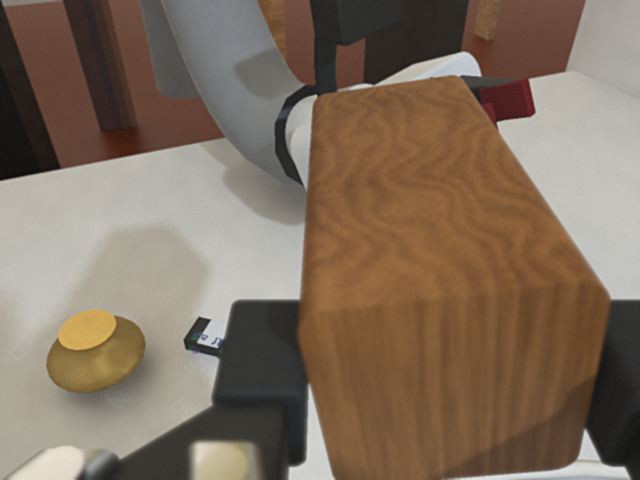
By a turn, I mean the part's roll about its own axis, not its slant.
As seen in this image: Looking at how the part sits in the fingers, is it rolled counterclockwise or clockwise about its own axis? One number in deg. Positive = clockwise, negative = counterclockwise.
-9
